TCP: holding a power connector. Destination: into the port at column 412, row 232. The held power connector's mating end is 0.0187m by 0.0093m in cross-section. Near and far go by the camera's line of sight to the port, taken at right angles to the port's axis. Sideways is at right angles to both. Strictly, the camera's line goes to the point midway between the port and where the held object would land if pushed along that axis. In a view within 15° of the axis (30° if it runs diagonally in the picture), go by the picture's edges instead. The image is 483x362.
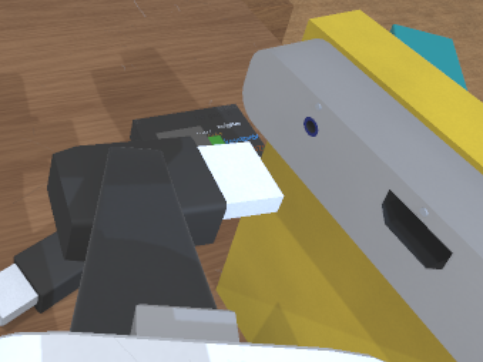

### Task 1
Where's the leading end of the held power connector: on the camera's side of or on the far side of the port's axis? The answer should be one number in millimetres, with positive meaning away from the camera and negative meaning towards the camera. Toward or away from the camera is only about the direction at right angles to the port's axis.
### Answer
+13.7
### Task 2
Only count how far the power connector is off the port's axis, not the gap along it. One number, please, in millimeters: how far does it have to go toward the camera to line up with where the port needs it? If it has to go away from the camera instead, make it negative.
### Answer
+13.7 mm
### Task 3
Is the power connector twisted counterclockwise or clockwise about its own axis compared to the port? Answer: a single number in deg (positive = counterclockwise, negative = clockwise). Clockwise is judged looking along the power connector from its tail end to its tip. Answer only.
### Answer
+1
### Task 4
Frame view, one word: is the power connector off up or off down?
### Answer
up
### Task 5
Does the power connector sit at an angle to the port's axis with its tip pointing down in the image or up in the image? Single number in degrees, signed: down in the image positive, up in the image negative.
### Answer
+9
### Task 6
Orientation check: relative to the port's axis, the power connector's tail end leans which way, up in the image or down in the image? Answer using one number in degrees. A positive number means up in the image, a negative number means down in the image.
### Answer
+9
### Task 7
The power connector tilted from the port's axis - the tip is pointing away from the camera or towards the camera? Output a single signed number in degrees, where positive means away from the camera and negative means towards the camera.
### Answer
-1
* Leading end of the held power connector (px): [261, 180]
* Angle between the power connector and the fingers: 73 degrees
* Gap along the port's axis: 25.9 mm
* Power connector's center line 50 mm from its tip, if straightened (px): [84, 237]
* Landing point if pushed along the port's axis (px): [335, 156]
